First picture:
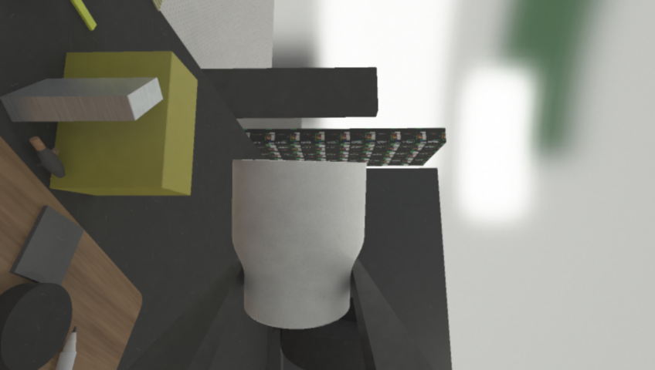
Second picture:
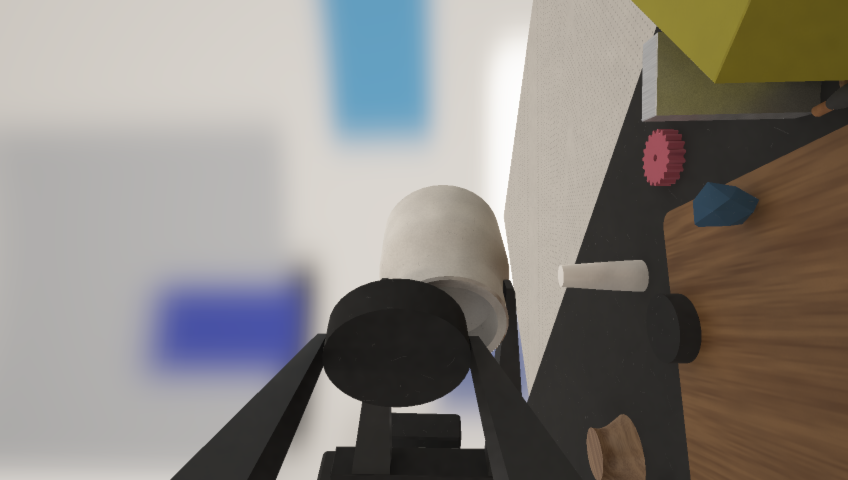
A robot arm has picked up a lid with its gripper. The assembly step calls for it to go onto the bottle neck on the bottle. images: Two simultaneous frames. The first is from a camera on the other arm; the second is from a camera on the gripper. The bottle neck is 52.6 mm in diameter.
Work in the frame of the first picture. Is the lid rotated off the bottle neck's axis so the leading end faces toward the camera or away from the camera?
Away
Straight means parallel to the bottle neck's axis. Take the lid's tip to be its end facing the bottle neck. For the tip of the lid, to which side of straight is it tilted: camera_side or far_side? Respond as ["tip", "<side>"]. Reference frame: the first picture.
["tip", "far_side"]
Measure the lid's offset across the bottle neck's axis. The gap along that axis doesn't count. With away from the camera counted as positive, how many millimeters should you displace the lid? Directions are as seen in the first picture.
-3.1 mm
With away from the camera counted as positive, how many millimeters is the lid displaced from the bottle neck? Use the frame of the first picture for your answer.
3.1 mm
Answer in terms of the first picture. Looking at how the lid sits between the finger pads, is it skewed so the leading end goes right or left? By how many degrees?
2° right
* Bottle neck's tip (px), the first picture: (297, 304)
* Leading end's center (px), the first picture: (338, 313)
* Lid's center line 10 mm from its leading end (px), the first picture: (336, 333)
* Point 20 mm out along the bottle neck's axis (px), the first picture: (296, 342)
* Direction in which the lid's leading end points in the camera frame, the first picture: [0.06, -1.00, -0.01]
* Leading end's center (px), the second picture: (397, 330)
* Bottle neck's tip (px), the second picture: (447, 326)
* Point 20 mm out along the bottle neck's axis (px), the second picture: (449, 362)
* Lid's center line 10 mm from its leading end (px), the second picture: (397, 349)
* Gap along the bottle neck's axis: 5.8 mm
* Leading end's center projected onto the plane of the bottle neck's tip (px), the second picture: (398, 320)
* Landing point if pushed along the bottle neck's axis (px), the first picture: (338, 302)
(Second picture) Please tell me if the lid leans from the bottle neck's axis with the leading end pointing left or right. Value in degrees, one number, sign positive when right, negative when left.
-2
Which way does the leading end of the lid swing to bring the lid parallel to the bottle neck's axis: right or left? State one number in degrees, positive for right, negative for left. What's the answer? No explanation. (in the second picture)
2
